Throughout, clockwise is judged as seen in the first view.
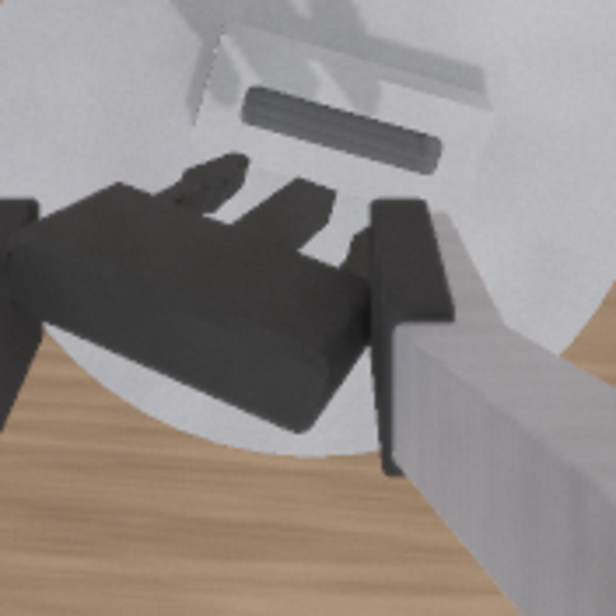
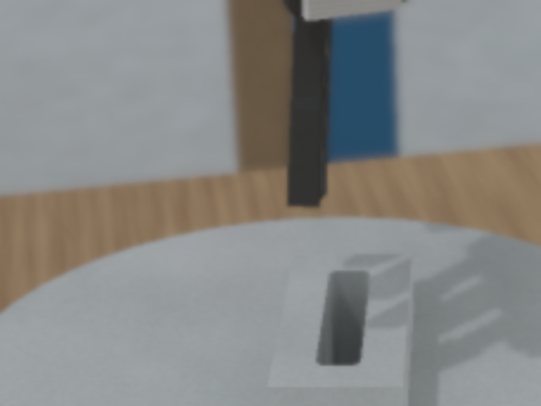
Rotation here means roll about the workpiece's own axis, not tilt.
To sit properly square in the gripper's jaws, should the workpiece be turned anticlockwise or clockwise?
Anticlockwise
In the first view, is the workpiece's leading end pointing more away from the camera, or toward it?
Away
